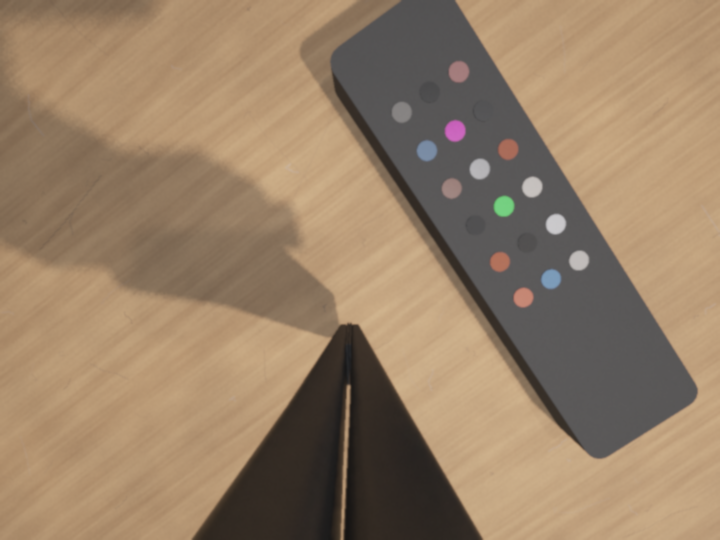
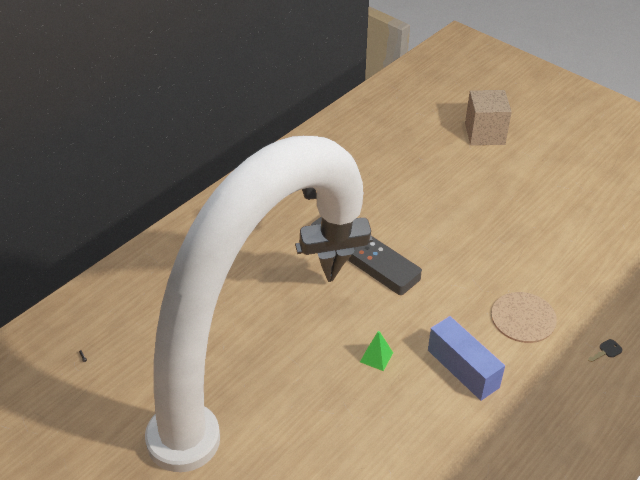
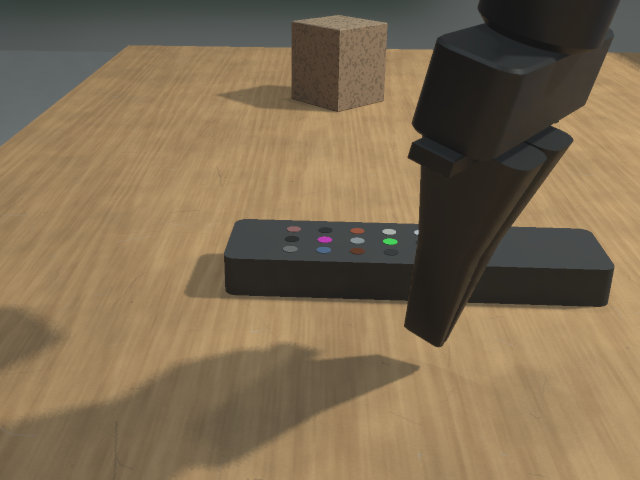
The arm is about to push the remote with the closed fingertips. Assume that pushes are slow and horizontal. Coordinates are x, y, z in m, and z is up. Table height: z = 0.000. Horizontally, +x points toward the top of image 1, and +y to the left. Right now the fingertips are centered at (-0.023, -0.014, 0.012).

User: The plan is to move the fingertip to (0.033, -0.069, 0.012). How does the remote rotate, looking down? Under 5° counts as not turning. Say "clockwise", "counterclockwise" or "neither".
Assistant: clockwise
